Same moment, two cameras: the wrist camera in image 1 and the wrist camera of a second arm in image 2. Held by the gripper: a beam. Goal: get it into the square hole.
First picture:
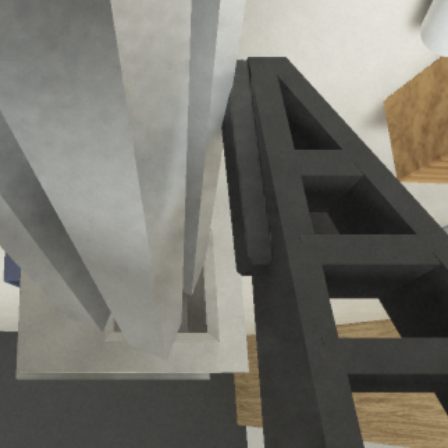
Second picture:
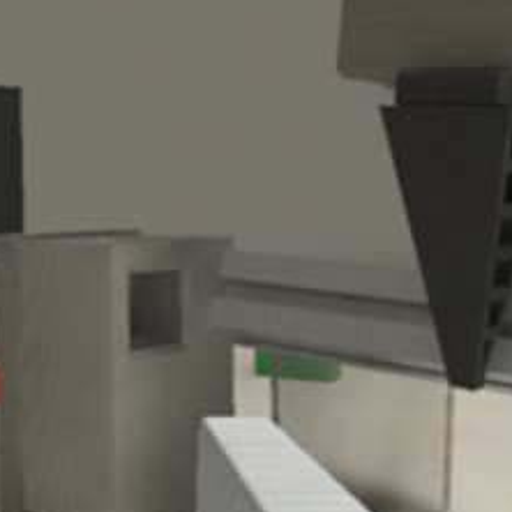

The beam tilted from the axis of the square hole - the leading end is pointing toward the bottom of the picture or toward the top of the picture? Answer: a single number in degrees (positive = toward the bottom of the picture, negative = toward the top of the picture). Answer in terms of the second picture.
-3
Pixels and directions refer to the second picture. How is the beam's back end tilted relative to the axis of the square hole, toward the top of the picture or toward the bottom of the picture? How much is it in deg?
Down, 3°
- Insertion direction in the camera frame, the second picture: [-0.65, -0.04, 0.76]
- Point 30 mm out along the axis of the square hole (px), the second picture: x=252, y=319
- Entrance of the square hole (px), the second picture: x=161, y=309
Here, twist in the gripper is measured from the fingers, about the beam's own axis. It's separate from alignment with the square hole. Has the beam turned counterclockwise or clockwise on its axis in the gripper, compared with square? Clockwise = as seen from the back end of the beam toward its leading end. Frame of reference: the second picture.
Clockwise
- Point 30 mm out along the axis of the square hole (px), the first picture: x=192, y=257
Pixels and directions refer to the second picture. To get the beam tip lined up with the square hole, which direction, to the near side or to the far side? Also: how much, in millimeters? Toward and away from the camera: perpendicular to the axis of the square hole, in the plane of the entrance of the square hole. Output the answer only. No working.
Near side, 7 mm
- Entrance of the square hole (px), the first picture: x=160, y=283
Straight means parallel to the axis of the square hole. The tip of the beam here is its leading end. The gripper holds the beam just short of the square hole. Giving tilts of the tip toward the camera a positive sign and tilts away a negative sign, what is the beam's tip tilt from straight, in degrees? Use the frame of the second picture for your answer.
+12°
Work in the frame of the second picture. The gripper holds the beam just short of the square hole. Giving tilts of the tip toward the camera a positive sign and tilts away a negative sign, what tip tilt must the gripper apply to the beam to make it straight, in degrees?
-12°
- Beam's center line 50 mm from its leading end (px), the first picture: x=109, y=193
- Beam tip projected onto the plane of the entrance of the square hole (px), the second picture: x=181, y=294
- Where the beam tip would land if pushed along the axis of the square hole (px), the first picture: x=124, y=299
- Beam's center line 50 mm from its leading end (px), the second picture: x=435, y=327
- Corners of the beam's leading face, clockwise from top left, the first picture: x=109, y=222, x=205, y=259, x=166, y=360, x=66, y=316
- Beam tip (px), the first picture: x=136, y=288
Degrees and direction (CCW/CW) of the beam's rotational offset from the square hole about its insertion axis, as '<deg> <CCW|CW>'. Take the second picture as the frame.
24 CW
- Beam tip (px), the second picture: x=232, y=298
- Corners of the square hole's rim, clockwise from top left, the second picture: x=133, y=274, x=186, y=268, x=187, y=343, x=134, y=352
